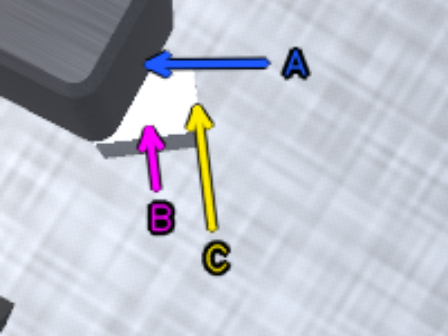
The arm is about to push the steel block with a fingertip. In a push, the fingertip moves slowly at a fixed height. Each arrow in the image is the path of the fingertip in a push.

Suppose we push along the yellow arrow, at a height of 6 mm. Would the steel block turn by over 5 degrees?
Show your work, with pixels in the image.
The push goes from [212, 228] to [197, 108].
In the image, it goes mostly up.
The center of mass is at [146, 110]. Projected to the push's height, it's at [148, 115].
The push's line passes right of the center of mass.
Pushing up, right of the center of mass, turns it counterclockwise.
Answer: Yes
